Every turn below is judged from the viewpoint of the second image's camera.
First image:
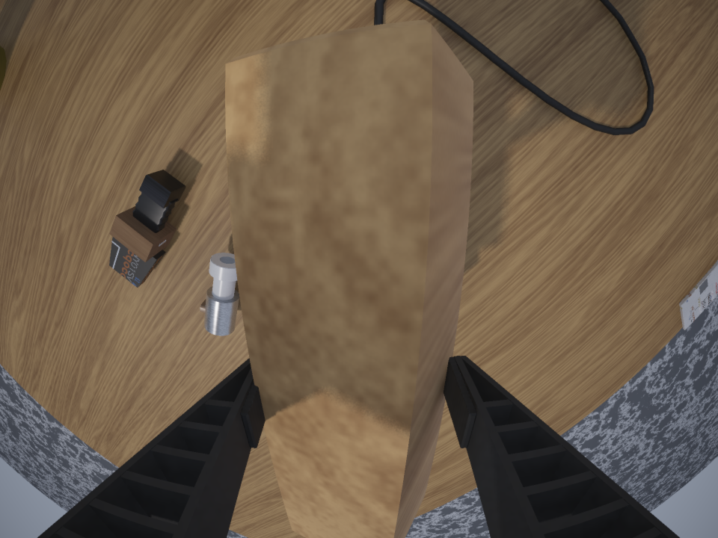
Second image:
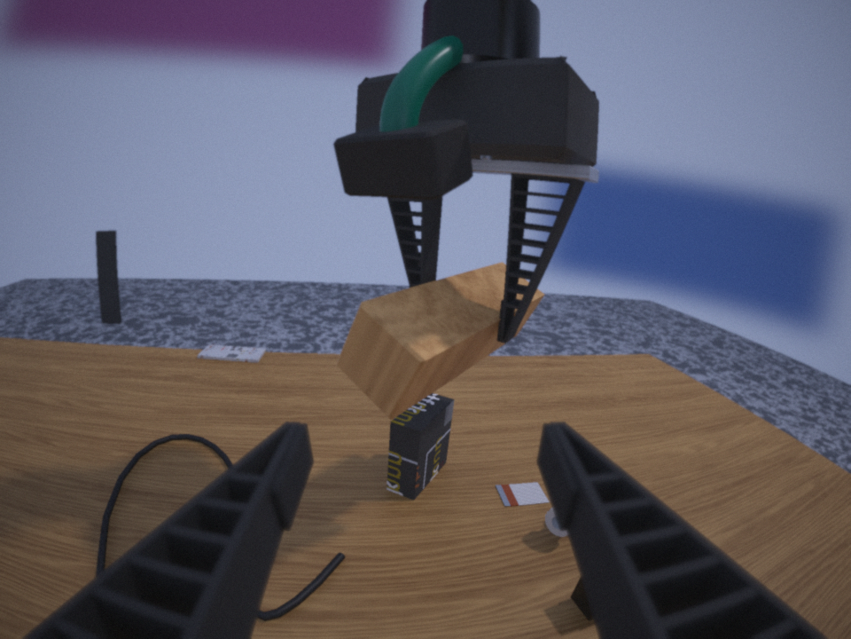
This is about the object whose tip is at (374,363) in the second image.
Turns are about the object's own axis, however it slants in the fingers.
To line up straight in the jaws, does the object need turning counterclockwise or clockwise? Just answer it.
counterclockwise
